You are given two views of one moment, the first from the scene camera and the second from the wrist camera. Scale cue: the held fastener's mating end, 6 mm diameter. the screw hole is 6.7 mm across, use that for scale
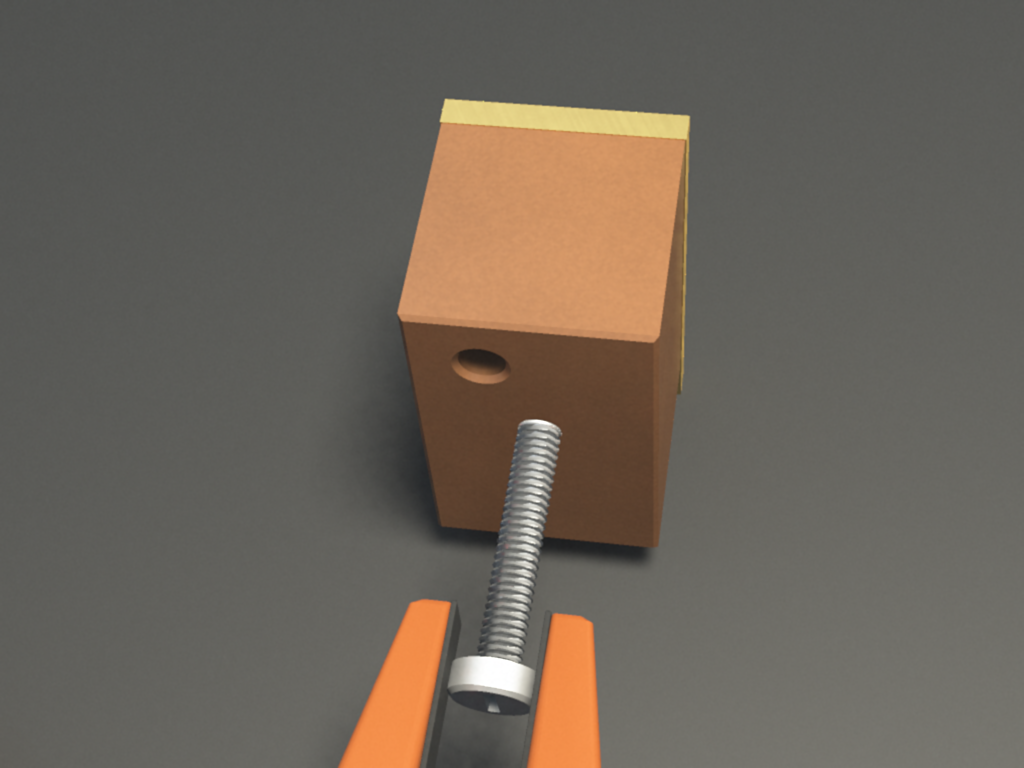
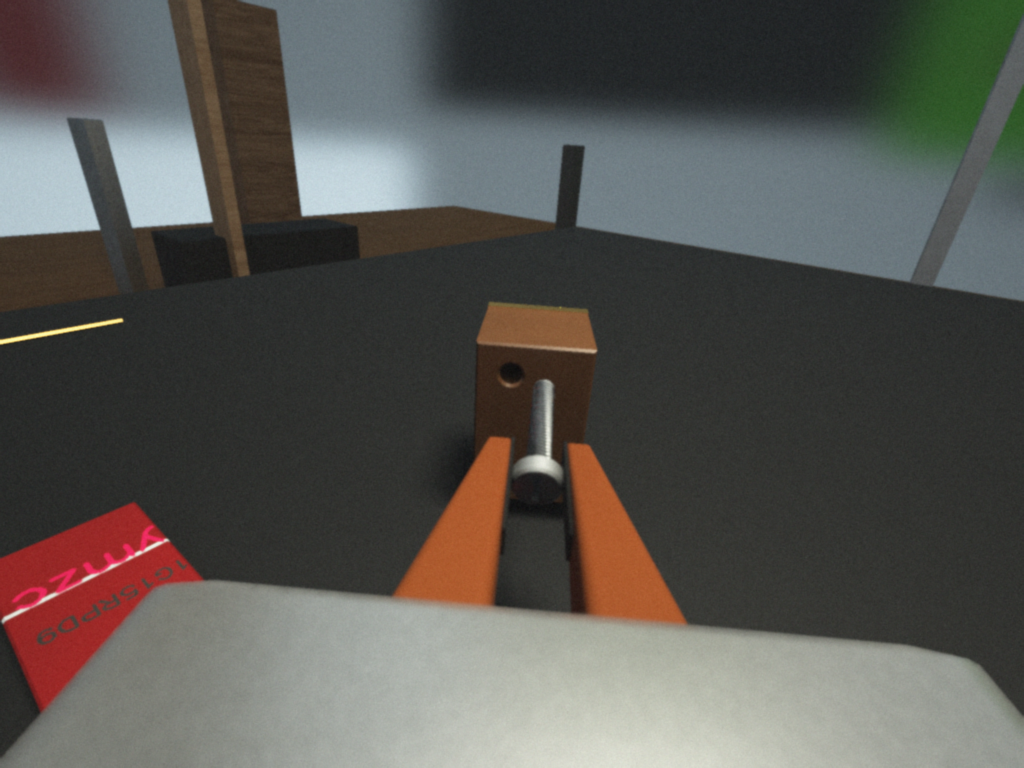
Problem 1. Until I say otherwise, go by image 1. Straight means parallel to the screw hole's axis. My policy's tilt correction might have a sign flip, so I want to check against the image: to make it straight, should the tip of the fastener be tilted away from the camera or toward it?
The tip should be tilted away from the camera.
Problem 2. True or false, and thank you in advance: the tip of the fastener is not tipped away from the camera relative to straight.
True
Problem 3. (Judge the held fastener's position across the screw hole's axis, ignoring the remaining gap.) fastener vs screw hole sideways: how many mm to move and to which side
9.3 mm, left
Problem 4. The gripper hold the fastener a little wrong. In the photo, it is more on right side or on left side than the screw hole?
Right side
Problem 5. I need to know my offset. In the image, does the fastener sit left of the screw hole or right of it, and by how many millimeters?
Right of it, 9.3 mm
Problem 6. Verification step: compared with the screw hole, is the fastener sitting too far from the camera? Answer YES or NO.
NO
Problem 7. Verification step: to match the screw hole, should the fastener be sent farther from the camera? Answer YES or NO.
YES
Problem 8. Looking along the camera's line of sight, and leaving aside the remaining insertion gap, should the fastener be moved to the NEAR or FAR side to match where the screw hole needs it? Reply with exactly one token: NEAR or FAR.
FAR
